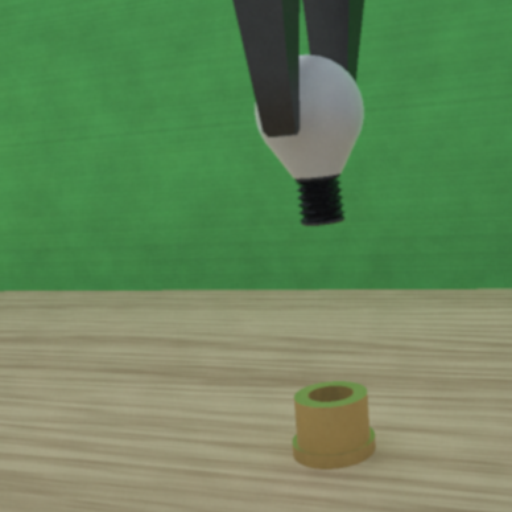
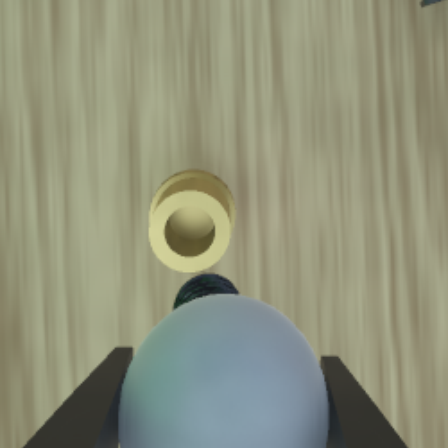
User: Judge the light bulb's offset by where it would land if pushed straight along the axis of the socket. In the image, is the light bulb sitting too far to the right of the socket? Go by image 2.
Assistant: Yes
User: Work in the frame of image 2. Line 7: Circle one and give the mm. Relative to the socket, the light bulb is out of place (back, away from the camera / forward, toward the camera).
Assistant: Forward, toward the camera, 6 mm
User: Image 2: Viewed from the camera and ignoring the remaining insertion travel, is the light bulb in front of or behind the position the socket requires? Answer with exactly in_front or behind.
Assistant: in_front
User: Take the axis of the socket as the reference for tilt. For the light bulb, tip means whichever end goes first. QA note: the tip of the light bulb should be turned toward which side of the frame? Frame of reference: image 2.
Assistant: Right
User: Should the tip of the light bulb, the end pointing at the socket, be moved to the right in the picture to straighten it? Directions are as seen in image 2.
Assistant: Yes
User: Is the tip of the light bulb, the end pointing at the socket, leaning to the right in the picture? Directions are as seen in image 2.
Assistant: No
